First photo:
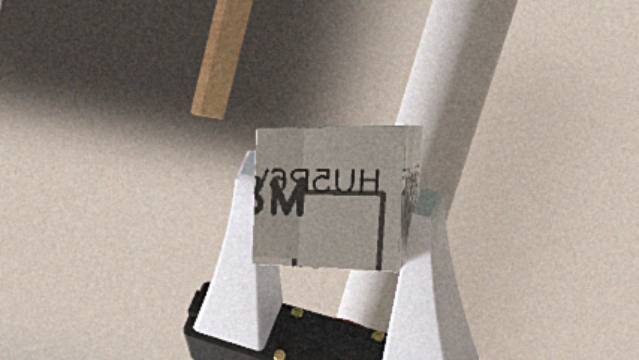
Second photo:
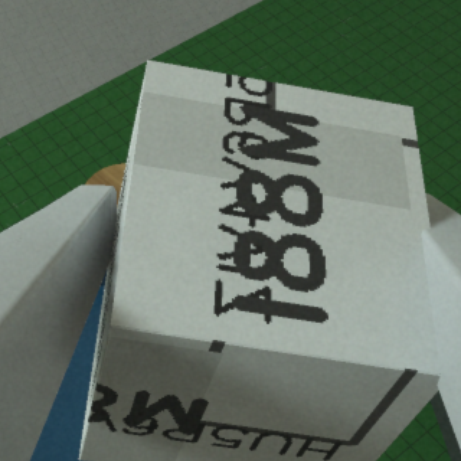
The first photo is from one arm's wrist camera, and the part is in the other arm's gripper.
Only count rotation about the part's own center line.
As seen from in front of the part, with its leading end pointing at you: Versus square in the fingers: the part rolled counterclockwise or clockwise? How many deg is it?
13° counterclockwise
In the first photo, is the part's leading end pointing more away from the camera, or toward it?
Toward
